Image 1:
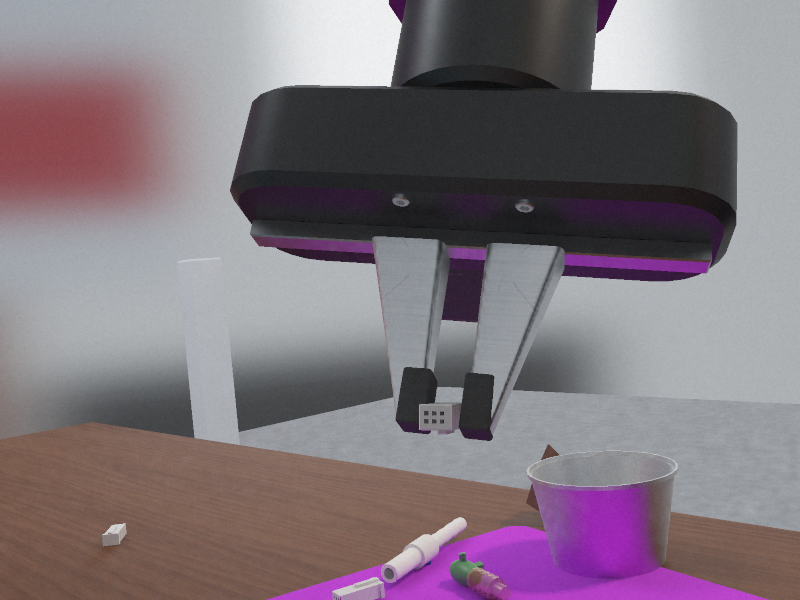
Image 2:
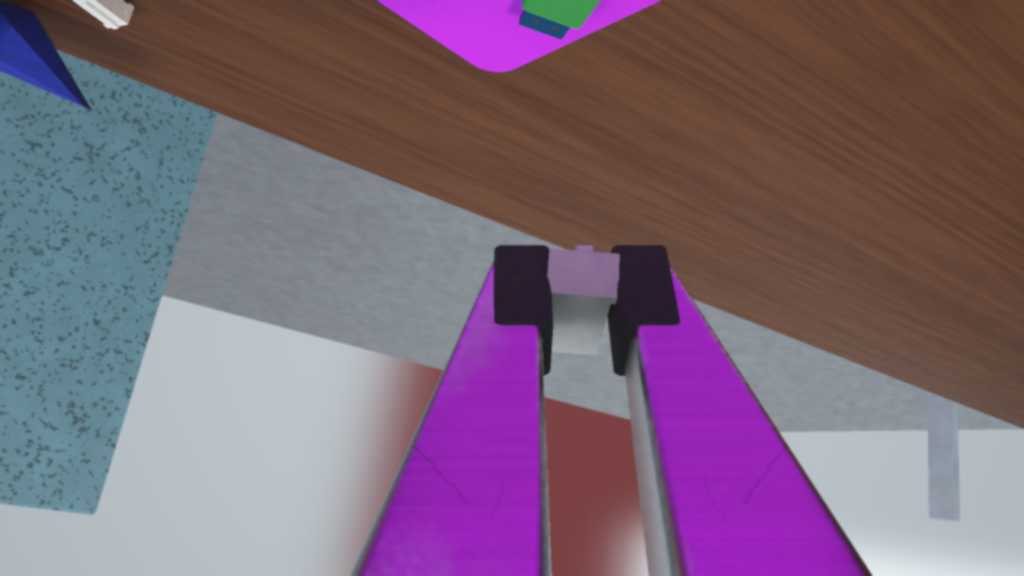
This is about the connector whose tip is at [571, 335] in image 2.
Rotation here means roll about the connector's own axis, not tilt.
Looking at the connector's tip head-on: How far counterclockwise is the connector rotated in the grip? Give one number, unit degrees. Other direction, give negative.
+5

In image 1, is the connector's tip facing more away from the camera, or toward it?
toward

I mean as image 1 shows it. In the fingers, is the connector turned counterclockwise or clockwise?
counterclockwise

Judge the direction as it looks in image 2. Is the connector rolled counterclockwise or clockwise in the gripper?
clockwise
